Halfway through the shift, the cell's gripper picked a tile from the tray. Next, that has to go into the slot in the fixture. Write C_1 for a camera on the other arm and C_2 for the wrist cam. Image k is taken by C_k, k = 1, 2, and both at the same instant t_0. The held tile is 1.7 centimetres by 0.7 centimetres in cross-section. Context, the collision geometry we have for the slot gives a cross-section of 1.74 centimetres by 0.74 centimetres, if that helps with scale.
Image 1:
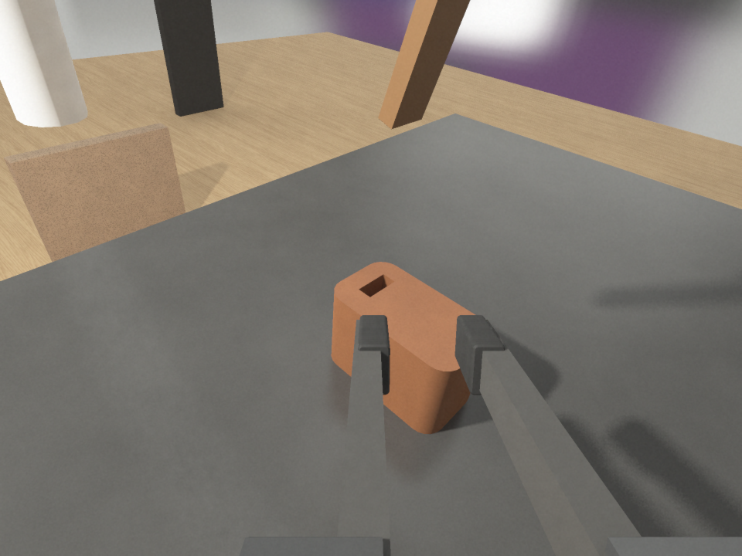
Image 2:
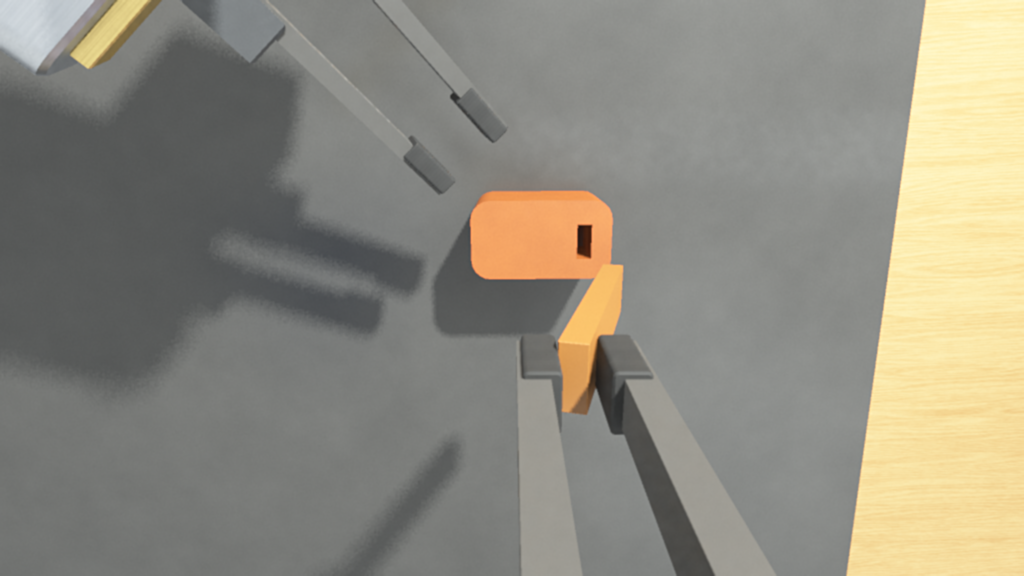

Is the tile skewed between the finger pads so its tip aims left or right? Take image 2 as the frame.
Right

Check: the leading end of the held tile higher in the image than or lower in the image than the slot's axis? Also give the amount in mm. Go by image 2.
1.5 mm lower

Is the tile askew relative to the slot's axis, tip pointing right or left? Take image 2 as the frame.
Right

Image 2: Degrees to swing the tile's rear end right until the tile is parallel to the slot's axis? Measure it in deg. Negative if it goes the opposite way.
16
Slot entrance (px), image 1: x=377, y=285
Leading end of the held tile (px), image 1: x=400, y=119
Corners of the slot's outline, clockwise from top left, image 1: x=358, y=289, x=383, y=274, x=394, y=281, x=370, y=297
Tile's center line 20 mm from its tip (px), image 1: x=419, y=65
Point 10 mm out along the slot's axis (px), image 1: x=379, y=268
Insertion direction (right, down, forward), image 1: [-0.09, 0.78, 0.63]
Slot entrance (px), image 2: x=584, y=241
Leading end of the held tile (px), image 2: x=612, y=287
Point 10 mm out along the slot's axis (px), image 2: x=586, y=245
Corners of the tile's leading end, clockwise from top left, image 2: x=603, y=264, x=623, y=265, x=620, y=311, x=601, y=309
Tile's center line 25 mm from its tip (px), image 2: x=603, y=307
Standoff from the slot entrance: 78.3 mm
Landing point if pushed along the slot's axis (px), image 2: x=584, y=244
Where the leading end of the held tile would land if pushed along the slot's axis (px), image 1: x=379, y=284

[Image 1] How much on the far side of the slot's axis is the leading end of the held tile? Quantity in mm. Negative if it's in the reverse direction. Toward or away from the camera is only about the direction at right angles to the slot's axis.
1.2
